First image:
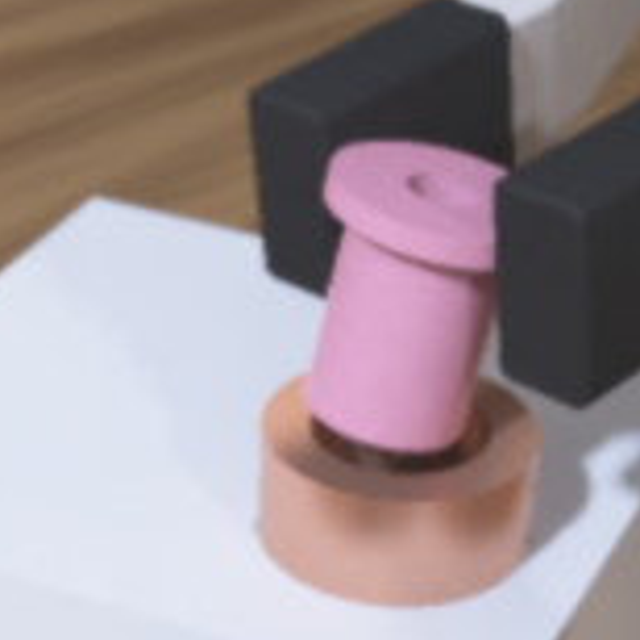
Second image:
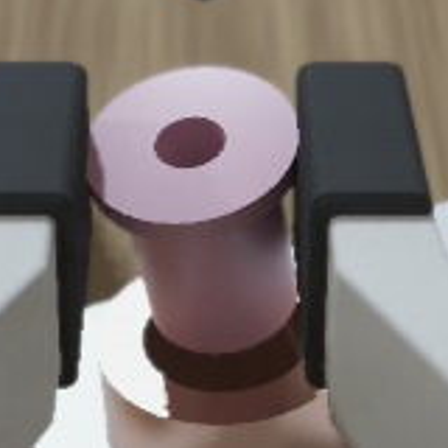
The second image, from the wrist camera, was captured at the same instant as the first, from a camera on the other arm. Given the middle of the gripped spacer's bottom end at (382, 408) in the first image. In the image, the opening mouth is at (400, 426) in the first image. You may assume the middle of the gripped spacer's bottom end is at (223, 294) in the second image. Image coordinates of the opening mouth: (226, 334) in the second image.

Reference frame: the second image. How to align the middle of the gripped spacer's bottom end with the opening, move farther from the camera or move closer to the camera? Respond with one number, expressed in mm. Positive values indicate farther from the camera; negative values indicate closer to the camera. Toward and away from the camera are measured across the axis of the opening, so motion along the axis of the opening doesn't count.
-2.1
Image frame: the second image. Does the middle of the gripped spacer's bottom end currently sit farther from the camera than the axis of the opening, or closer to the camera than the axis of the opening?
Farther
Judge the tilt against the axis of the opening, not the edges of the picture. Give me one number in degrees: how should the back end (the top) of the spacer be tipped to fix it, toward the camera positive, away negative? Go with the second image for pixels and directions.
-10°
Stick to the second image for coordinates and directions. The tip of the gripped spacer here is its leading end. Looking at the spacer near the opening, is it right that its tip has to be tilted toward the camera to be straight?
Yes
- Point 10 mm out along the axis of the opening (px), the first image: (409, 305)
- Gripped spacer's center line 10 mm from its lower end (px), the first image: (417, 285)
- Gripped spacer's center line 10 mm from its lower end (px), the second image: (204, 209)
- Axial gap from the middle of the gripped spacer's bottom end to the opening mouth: 2.3 mm
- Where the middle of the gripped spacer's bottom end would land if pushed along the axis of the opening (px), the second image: (225, 317)
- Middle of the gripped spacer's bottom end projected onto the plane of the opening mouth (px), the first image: (380, 436)
